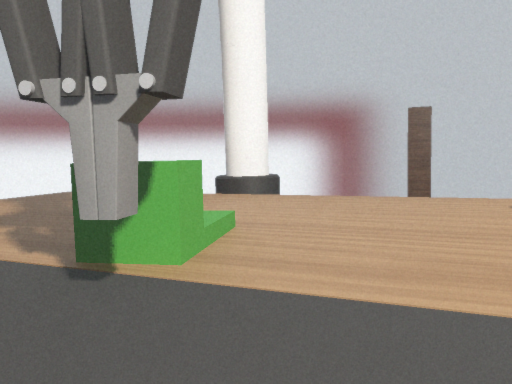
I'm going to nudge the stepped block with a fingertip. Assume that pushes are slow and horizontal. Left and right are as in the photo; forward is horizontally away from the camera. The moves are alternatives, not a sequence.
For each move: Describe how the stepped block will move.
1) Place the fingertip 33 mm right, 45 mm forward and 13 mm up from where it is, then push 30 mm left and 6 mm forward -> It slides, and turns clockwise by about 15° (seen from above).
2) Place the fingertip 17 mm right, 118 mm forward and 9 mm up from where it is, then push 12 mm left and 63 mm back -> It slides, and turns clockwise by about 20° (seen from above).
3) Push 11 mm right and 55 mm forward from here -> It slides, and turns counterclockwise by about 5° (seen from above).
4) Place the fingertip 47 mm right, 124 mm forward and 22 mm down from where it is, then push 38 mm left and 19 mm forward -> It slides, and turns counterclockwise by about 25° (seen from above).
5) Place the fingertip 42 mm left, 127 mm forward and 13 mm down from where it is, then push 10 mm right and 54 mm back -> It slides, and turns counterclockwise by about 30° (seen from above).
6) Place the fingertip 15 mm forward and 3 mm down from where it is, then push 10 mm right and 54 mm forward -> It slides, and turns counterclockwise by about 10° (seen from above).
